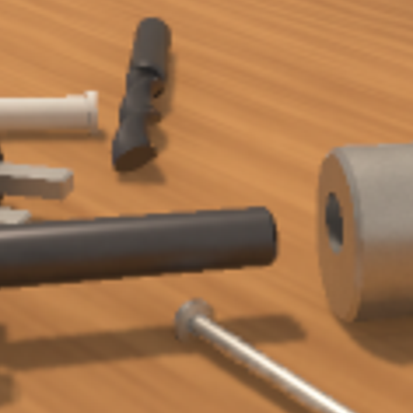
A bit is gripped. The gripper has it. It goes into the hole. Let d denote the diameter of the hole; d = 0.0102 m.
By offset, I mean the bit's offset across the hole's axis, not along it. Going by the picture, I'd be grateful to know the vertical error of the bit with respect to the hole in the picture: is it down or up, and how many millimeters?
Down, 1 mm
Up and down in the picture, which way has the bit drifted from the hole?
Down
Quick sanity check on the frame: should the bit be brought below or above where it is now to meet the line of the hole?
Above
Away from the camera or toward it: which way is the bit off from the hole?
away
